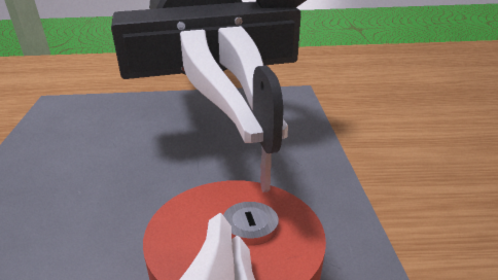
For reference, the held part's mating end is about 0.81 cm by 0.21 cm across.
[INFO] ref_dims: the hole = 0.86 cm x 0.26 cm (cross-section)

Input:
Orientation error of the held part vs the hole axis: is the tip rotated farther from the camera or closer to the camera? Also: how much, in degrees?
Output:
Closer, 2.0 degrees
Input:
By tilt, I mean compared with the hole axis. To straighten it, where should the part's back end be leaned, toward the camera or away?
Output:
It should be leaned toward the camera.
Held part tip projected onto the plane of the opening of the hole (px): (264, 202)
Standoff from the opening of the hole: 6.0 mm
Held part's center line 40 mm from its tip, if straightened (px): (268, 95)
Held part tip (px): (264, 190)
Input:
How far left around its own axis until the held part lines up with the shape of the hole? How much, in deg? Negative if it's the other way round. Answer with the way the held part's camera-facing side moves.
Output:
-0.1
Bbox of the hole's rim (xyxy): [244, 211, 256, 226]
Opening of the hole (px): (250, 218)
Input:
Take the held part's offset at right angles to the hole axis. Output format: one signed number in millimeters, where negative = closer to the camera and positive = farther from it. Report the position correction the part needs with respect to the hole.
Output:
-10.7
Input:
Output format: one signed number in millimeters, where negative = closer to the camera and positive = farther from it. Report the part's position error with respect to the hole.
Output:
10.7
